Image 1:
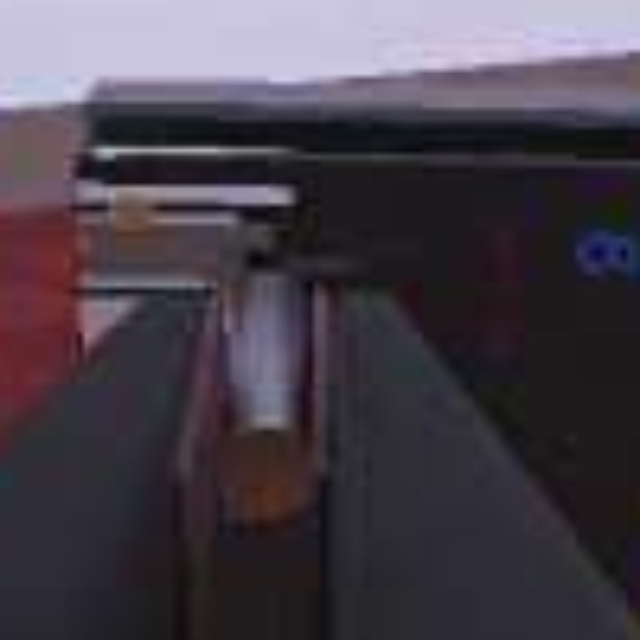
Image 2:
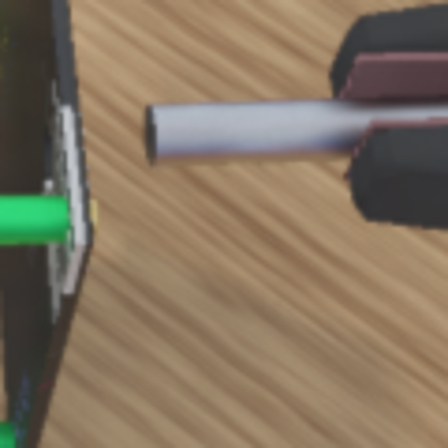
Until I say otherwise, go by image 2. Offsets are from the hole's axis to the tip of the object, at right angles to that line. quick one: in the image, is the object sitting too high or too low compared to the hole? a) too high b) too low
a
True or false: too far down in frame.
False
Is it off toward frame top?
Yes
